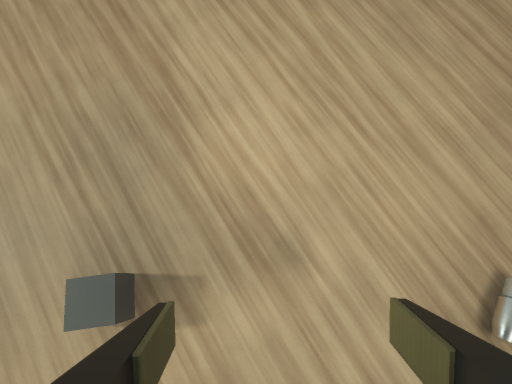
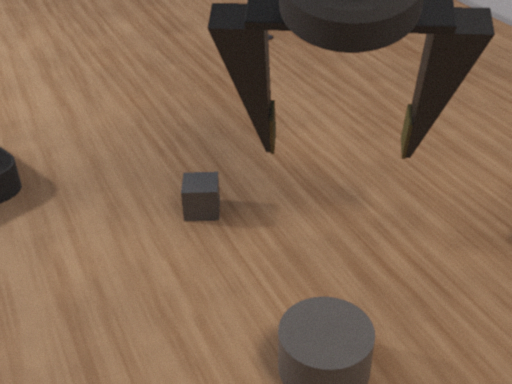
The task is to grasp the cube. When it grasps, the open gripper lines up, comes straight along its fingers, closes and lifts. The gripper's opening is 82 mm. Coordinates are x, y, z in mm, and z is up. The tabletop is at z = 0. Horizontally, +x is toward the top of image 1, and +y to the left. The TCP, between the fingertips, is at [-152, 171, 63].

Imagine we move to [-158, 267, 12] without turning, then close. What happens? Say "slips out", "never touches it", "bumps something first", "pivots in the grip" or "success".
success
